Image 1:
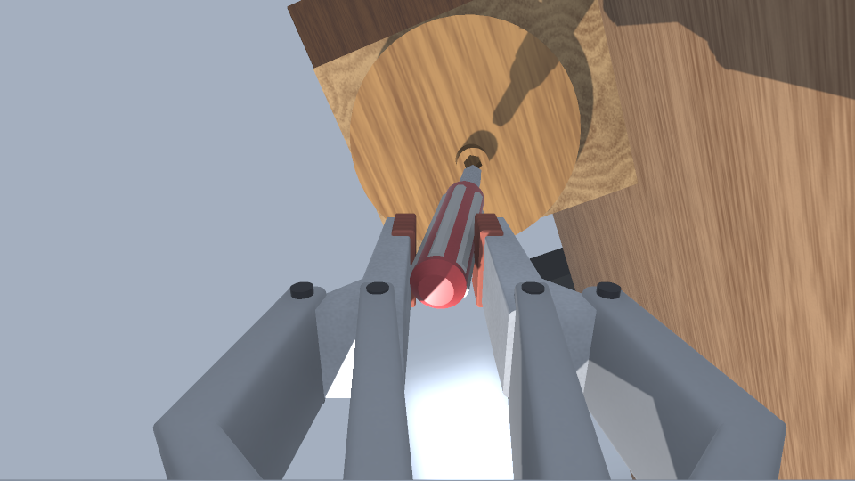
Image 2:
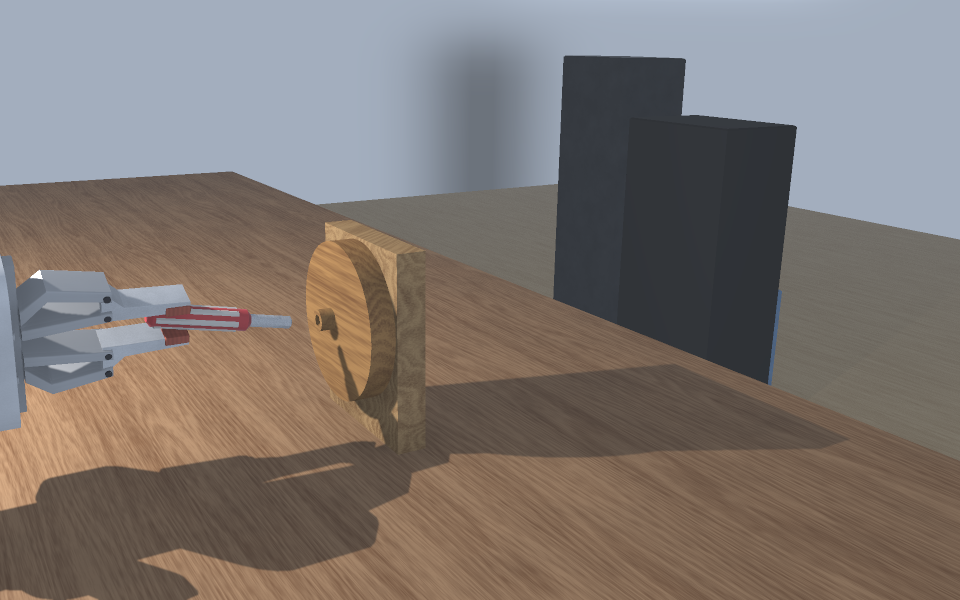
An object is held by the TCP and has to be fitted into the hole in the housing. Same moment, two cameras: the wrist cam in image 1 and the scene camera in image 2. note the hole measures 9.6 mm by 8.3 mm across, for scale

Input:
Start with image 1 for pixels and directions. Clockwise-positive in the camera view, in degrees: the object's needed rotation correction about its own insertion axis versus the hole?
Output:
-21°
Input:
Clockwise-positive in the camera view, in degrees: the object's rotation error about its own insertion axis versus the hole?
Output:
21°
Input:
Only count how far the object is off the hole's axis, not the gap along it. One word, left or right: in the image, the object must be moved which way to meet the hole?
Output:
right
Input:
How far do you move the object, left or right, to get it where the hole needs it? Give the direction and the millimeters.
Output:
2.2 mm right
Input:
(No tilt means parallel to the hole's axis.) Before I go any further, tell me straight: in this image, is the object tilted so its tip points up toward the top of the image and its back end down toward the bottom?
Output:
Yes
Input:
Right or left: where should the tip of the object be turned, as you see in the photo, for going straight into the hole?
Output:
left
